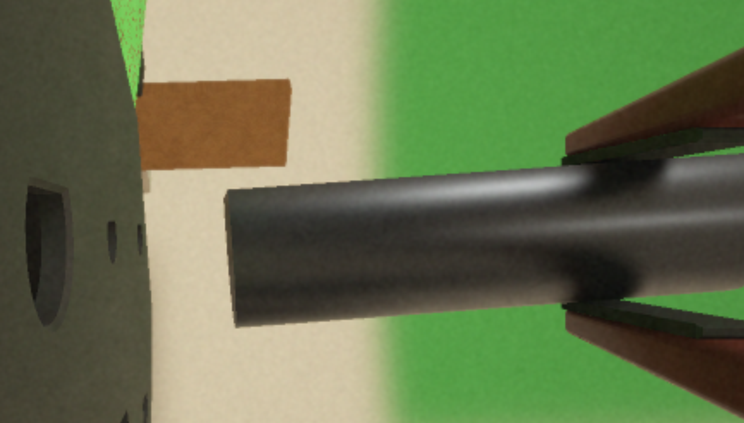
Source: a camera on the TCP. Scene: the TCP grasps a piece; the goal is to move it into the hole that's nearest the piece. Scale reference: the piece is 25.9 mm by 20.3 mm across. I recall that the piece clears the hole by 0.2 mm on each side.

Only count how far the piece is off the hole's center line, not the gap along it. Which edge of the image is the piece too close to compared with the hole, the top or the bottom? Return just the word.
bottom
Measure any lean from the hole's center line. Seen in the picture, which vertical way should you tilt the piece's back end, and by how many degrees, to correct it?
Down, 2°
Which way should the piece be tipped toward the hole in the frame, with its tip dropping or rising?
rising
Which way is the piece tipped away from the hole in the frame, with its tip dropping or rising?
dropping
